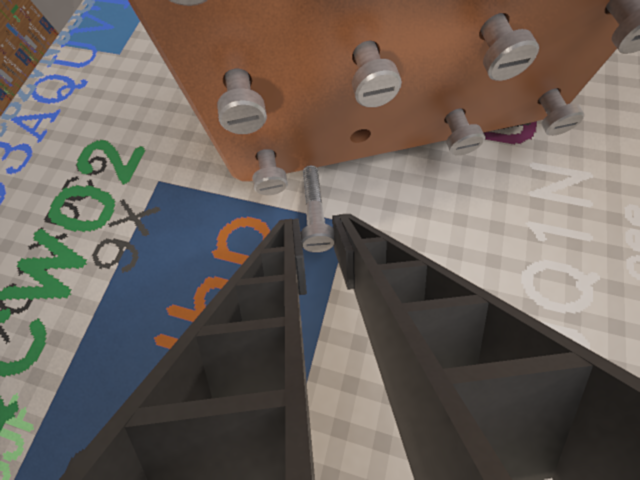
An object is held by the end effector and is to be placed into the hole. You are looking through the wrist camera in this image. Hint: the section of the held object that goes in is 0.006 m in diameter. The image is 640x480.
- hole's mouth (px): [360, 136]
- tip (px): [310, 170]
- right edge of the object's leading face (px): [317, 169]
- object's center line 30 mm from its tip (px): [317, 237]
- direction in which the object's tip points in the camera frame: [-0.09, -0.84, 0.53]
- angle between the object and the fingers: 34°
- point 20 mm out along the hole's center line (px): [375, 185]
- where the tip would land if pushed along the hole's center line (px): [309, 165]

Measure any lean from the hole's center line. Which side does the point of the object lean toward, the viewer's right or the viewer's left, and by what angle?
The viewer's right, 4°

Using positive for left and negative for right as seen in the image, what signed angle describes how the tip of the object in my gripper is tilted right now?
-4°

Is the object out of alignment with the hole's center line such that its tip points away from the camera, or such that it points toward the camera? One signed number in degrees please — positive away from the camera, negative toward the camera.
11

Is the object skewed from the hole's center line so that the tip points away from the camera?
yes

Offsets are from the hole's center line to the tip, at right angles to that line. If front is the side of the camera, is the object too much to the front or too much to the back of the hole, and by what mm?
Too much to the back, 9.4 mm.

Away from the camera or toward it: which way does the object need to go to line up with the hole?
toward
